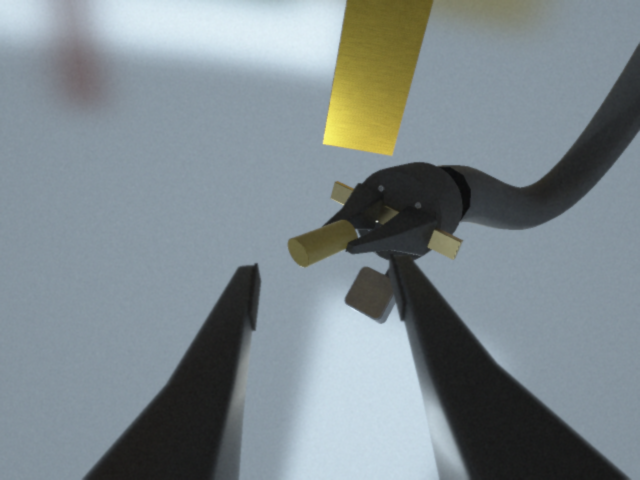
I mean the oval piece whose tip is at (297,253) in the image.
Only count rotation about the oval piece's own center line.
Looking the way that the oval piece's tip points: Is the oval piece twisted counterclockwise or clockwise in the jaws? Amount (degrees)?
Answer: counterclockwise, 30°
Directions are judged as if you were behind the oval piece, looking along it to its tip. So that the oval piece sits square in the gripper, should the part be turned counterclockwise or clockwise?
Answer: clockwise
